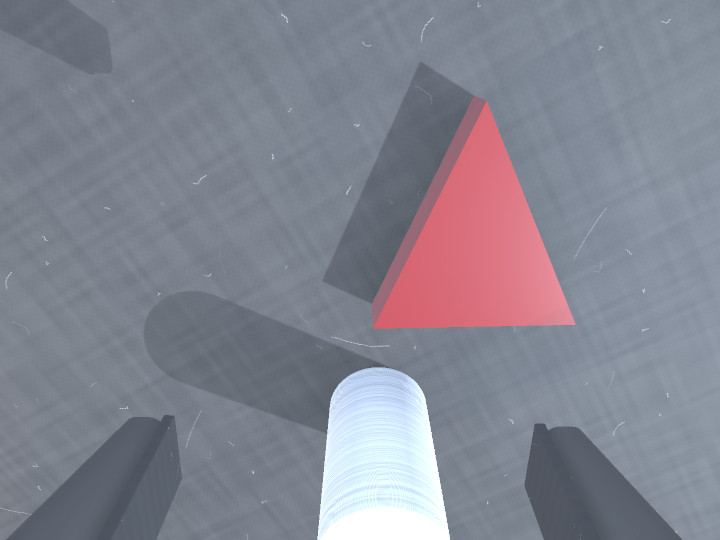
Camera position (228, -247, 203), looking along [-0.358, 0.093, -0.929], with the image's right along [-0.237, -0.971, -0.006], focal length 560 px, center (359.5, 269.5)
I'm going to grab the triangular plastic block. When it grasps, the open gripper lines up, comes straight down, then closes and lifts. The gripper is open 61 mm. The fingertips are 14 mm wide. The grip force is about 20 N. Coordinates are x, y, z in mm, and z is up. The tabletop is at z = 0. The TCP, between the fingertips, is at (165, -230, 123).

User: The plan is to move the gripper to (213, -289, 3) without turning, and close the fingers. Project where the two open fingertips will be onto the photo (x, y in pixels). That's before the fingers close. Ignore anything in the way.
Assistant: (405, 60) and (587, 64)

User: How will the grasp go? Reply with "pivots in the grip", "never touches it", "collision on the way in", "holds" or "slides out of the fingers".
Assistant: never touches it

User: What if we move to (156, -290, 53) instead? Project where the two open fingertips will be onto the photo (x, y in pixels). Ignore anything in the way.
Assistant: (462, 267) and (674, 272)

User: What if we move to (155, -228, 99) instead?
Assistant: (218, 408) and (494, 415)

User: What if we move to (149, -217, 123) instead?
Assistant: (141, 526) and (468, 533)

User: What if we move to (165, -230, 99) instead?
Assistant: (214, 370) and (496, 376)

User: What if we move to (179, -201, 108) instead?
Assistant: (38, 363) and (351, 370)

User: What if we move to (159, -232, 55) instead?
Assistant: (263, 306) and (472, 311)

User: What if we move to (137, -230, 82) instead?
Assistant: (265, 426) and (499, 431)
